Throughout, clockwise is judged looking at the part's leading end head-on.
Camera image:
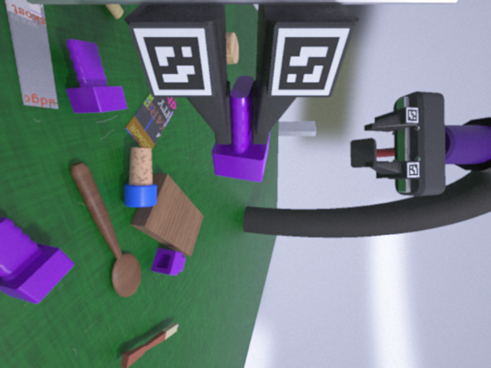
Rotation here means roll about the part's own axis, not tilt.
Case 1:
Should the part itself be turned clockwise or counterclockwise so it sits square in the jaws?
Clockwise
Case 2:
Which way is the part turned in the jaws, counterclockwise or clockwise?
Counterclockwise
